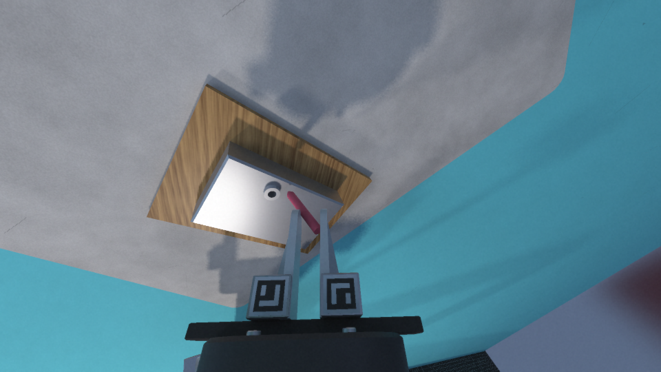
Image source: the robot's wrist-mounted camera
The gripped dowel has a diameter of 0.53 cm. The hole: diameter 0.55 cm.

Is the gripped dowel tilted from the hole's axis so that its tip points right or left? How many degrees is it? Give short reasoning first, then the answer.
Tip at [288, 192]
30 mm back along its center line: [310, 220]
If it were straight, that would be at [295, 224]
The difference has a component of 15.2 px right
At about 1.76 px/mm, that's 15.2 / 1.76 = 8.6 mm
Its back end leans asin(8.6 / 30) = 17° that way, so its tip points left
So: Left, 17°
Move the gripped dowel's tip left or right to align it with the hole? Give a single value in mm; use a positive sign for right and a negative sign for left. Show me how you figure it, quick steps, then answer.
Tip at [288, 192], hole at [272, 194]
Gap along the axis ≈ 0.9 mm
Pushed straight in, it lands at [288, 191]
Its miss has a component of 16.6 px right
Scale that way ≈ 1.54 px/mm
Offset = 16.6 / 1.54 = 10.8 mm
So: -10.8
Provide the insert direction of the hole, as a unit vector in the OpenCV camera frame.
[-0.28, -0.58, 0.76]
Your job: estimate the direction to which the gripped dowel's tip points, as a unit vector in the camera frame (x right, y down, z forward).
[-0.55, -0.53, 0.65]
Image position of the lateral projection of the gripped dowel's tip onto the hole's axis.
[272, 195]
